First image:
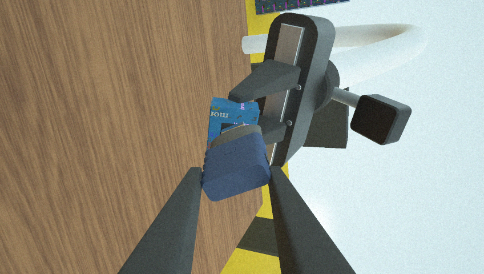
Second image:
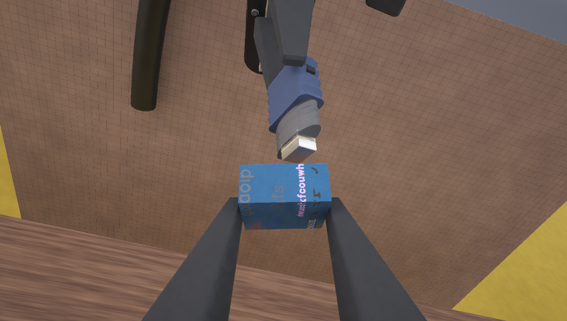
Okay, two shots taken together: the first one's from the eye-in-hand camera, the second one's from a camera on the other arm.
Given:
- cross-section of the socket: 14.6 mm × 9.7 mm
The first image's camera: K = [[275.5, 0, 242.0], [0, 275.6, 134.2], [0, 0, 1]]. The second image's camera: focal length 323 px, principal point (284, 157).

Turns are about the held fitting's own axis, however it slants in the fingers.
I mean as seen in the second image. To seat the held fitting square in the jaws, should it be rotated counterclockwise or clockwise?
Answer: counterclockwise
